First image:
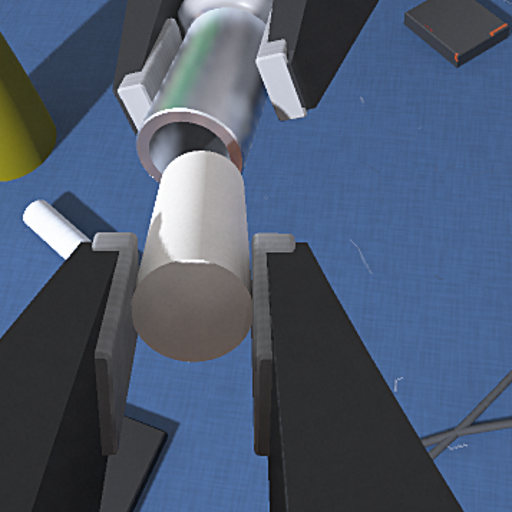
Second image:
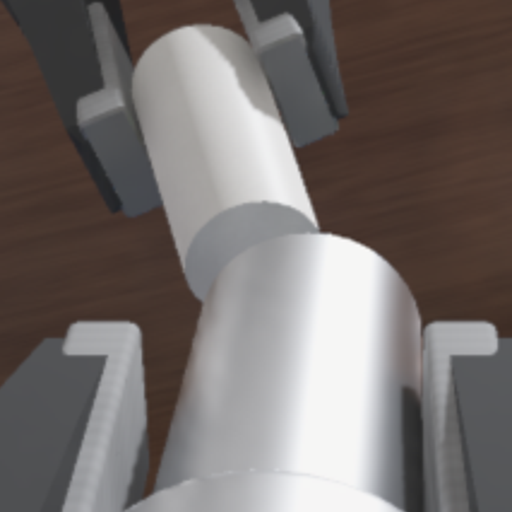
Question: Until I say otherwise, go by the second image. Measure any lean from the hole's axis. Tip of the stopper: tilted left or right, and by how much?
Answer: Right by 17.6°

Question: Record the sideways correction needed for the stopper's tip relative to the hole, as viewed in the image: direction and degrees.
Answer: Left, 17.6°

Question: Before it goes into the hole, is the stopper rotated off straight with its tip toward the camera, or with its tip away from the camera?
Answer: It's rotated with its tip away from the camera.

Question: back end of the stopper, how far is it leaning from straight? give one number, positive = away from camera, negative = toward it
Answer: -7.2°

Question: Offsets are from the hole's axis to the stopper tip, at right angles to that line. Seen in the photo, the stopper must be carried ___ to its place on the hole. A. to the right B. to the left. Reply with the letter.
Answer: A

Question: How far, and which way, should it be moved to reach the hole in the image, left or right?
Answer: 7.3 mm right
